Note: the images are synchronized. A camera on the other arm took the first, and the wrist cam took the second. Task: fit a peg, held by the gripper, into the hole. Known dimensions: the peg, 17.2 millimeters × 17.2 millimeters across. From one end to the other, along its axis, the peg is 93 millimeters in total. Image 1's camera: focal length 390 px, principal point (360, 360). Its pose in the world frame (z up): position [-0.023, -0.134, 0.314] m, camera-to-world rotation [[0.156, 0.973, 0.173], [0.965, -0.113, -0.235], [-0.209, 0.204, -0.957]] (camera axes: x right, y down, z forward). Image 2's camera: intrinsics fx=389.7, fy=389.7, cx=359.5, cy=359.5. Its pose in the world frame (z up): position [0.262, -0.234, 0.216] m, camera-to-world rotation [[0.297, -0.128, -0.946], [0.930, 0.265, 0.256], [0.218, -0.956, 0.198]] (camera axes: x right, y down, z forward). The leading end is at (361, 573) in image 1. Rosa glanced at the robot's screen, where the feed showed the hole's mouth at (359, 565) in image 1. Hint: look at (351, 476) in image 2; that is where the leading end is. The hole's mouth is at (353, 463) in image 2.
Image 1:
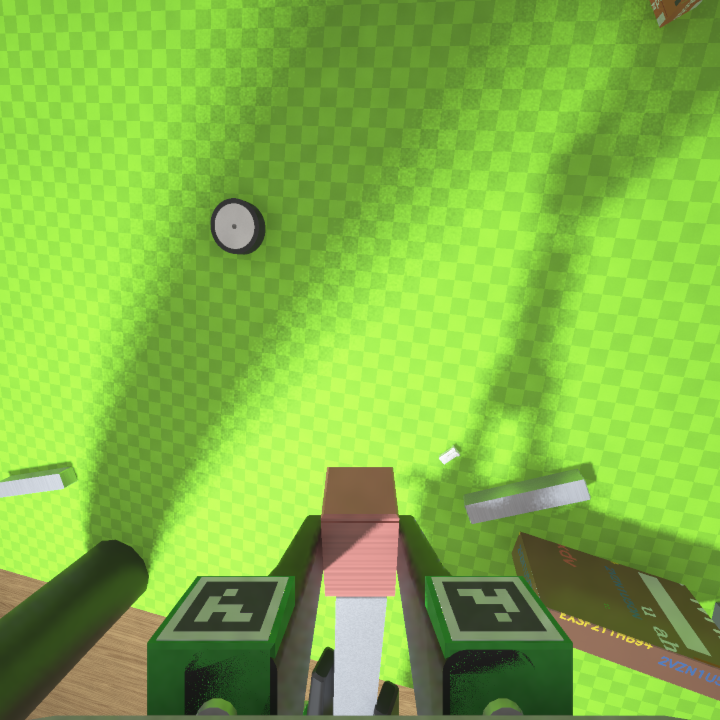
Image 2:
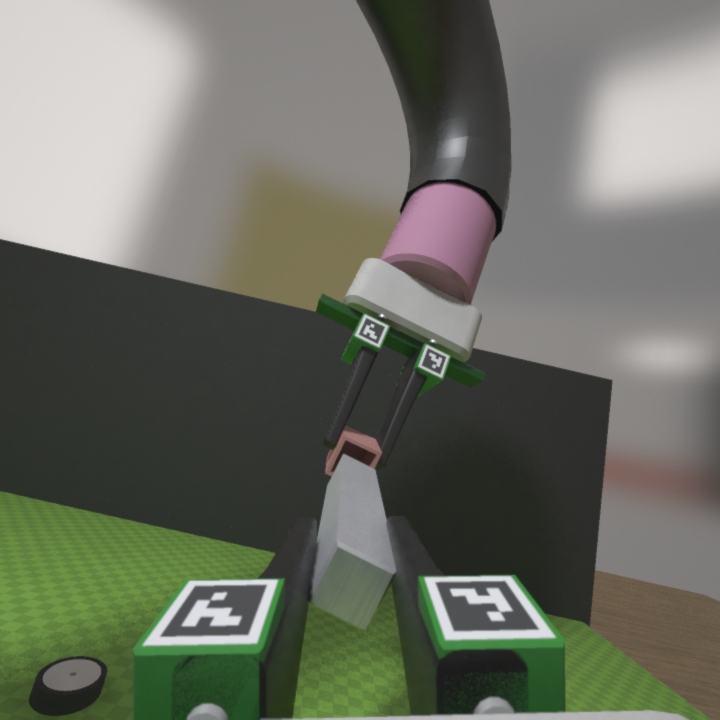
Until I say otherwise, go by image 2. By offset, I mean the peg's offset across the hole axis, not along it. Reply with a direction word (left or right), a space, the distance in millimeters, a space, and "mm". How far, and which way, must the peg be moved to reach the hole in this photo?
right 2.1 mm
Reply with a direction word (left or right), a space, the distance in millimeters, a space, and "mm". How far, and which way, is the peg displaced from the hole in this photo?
left 2.1 mm
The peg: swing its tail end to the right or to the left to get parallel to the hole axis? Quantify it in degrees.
Right, 2°
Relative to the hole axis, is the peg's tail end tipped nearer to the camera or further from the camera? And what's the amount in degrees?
Nearer, 1°
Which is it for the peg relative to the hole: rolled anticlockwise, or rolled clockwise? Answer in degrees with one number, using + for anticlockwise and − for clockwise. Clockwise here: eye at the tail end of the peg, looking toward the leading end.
-1
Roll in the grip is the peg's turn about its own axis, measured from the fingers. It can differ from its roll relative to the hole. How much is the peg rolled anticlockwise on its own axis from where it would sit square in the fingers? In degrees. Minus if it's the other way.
-27
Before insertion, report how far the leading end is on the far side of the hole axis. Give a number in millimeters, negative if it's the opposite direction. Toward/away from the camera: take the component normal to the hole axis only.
3.8
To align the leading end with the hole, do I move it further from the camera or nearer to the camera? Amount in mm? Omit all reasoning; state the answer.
Nearer, 3.8 mm
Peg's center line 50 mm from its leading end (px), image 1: (356, 659)
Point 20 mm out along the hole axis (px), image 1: (359, 605)
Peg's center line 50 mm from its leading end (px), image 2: (351, 518)
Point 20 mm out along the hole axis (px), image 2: (355, 475)
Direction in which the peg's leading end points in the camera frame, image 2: [-0.02, 0.00, 1.00]
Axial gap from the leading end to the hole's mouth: 9.5 mm
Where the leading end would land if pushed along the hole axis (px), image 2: (350, 471)
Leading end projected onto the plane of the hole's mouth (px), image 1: (361, 554)
